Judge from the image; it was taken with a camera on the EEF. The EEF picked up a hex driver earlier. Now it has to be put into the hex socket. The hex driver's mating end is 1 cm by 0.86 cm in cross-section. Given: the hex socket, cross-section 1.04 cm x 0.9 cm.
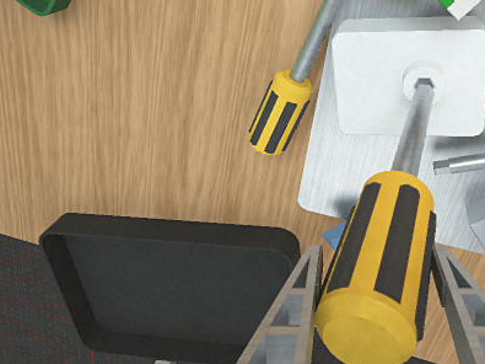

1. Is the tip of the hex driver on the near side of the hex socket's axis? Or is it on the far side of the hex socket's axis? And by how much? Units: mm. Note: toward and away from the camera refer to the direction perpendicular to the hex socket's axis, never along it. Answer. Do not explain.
0.0 mm

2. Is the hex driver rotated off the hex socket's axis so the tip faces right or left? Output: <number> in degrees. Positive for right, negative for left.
+8

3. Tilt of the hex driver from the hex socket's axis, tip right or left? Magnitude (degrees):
right, 8°

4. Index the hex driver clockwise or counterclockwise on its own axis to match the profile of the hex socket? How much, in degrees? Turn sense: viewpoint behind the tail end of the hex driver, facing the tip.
counterclockwise, 5°

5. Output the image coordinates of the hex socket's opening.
(424, 87)

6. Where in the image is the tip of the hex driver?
(424, 92)

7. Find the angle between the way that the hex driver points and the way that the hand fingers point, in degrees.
19°

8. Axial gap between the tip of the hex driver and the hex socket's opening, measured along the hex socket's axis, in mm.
5.5 mm

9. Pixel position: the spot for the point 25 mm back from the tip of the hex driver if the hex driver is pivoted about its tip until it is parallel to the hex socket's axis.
(426, 114)
